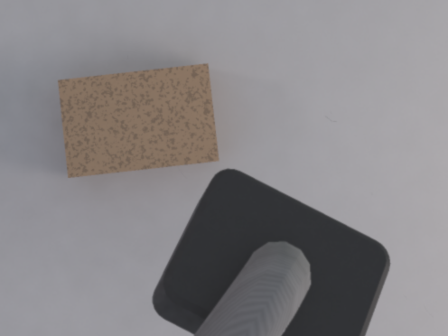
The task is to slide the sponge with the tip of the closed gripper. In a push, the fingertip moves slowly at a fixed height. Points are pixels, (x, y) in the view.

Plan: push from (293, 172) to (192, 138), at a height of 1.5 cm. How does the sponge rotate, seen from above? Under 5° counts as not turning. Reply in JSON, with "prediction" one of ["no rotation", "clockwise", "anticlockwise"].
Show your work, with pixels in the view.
In the view, it goes mostly left.
The center of mass is at (139, 121).
The push's line passes through the center of mass.
Pushing left, through the center of mass, slides it with almost no turn.
Answer: {"prediction": "no rotation"}
